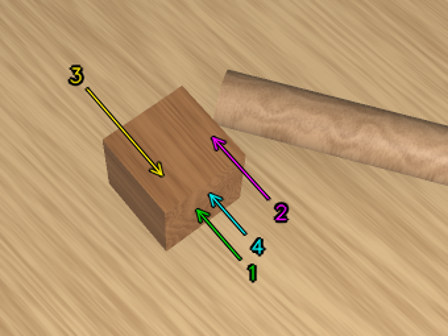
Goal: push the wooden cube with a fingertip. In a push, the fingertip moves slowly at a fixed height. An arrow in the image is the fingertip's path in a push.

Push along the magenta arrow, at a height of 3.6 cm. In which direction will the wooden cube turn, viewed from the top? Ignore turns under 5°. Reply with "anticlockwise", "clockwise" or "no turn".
anticlockwise
